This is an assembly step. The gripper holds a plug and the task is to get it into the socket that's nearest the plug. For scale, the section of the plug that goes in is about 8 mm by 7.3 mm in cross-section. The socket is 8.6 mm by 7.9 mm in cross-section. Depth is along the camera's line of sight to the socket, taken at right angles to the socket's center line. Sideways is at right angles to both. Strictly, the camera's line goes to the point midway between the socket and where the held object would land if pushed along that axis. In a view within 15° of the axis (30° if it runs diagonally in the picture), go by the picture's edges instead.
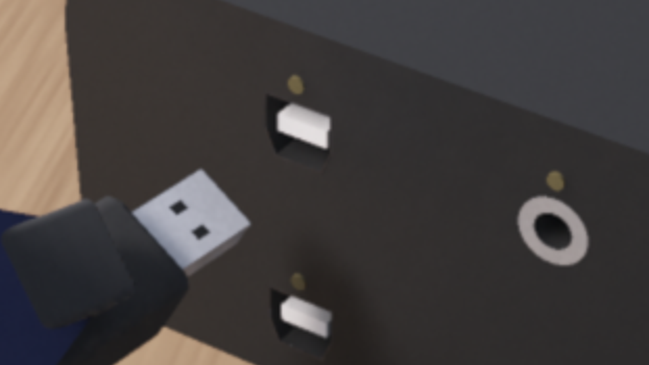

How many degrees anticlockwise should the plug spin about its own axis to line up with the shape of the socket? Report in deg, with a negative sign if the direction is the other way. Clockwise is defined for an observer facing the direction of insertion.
+29

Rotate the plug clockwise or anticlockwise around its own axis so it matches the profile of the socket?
Anticlockwise

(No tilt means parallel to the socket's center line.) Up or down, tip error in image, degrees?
Down 5°

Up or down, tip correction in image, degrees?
Up 5°

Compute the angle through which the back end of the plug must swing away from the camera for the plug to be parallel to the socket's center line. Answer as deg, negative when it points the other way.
-5

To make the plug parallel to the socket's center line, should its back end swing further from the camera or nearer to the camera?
Nearer

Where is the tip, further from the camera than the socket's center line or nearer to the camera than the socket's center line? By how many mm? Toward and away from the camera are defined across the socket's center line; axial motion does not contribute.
5 mm further

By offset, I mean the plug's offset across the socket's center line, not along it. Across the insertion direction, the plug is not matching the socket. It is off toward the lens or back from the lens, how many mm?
Back from the lens, 5 mm.

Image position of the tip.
(216, 212)

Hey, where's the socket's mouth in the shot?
(298, 134)

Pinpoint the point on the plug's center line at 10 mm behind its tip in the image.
(149, 256)

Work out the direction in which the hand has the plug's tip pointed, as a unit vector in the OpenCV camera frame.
[0.55, -0.44, 0.71]

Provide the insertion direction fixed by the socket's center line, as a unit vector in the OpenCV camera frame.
[0.44, -0.48, 0.76]

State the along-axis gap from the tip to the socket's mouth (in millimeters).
12

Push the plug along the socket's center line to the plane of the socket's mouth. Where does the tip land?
(278, 160)

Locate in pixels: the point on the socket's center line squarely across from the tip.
(235, 186)
